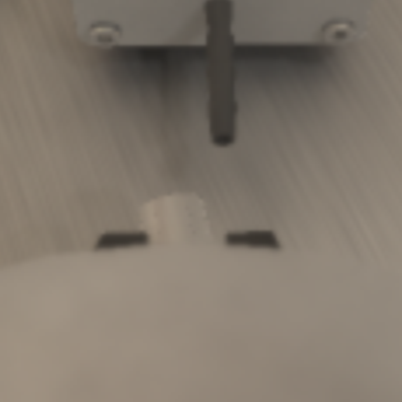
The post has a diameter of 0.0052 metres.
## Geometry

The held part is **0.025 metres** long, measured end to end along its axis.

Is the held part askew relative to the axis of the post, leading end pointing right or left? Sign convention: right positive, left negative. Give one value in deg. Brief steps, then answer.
Leading end at (170, 207)
10 mm back along its center line: (182, 267)
If it were straight, that would be at (170, 268)
The difference has a component of 11.6 px right
At about 6.44 px/mm, that's 11.6 / 6.44 = 1.8 mm
Its tail end leans asin(1.8 / 10) = 10° that way, so its leading end points left
Answer: -10
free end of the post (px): (223, 140)
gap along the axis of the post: 12.0 mm
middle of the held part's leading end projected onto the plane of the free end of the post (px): (170, 140)
